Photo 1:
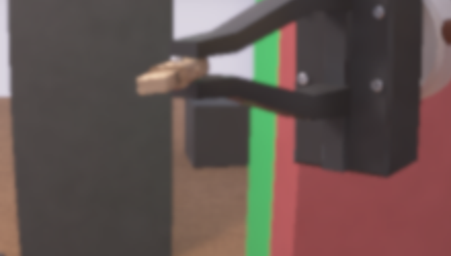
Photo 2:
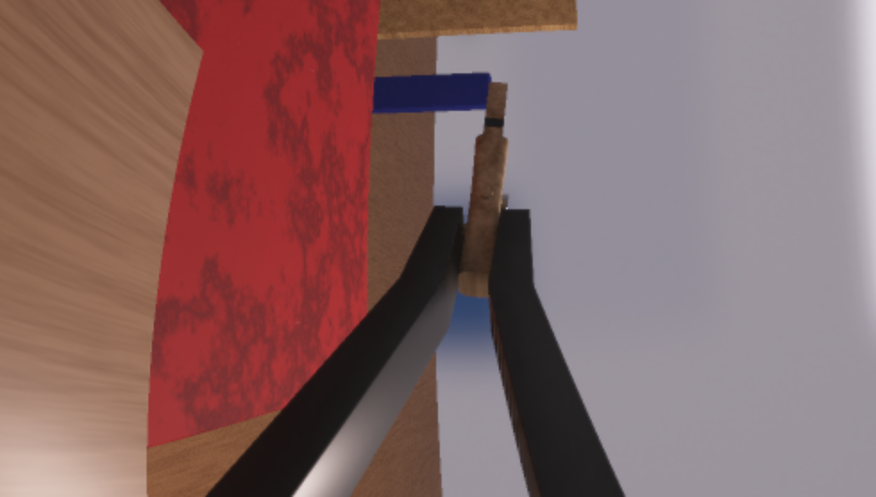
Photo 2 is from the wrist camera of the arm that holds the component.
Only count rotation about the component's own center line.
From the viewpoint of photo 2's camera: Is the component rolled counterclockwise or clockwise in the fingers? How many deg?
clockwise, 7°
